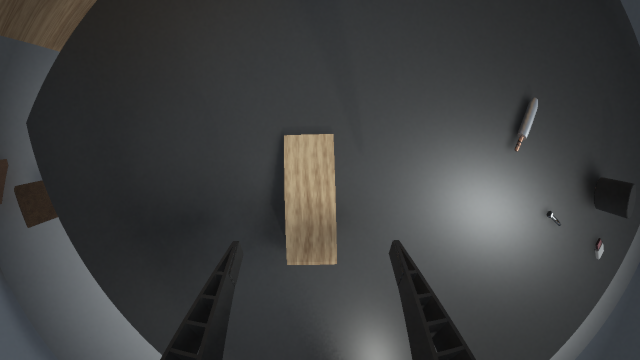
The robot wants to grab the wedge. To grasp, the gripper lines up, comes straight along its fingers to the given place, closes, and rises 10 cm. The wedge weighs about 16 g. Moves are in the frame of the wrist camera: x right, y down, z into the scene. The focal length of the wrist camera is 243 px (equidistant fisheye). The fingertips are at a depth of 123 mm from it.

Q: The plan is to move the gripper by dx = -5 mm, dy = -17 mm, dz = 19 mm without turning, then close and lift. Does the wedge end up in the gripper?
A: Yes.

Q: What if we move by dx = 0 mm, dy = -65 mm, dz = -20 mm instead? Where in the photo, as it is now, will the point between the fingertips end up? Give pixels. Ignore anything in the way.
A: [315, 113]

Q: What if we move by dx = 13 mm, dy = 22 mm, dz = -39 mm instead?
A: [346, 326]

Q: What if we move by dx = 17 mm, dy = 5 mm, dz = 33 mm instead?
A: [342, 241]

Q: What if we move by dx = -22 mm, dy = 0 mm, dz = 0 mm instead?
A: [274, 248]
